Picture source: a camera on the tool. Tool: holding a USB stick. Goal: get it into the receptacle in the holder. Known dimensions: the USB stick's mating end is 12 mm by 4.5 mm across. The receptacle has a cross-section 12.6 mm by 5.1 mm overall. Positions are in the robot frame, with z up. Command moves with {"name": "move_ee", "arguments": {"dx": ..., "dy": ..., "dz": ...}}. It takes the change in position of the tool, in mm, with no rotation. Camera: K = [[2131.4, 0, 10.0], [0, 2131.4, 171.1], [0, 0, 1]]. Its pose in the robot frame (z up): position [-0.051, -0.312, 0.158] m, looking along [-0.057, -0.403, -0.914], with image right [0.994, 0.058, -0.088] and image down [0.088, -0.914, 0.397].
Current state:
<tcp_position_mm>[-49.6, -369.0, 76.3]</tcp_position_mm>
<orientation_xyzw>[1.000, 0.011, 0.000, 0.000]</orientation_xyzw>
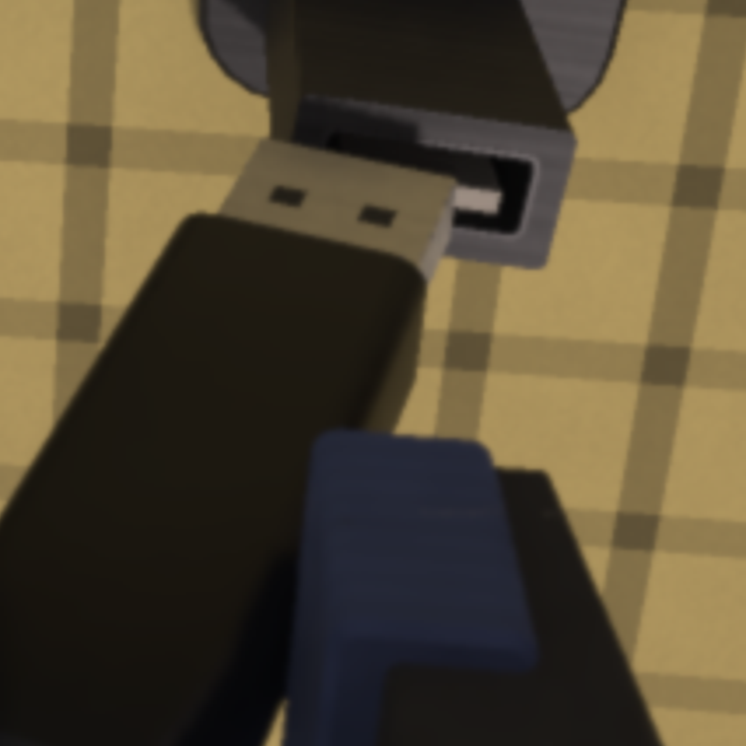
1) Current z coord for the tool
76.3 mm

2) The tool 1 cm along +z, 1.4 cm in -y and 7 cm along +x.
{"name": "move_ee", "arguments": {"dx": 70.0, "dy": -14.0, "dz": 10.0}}
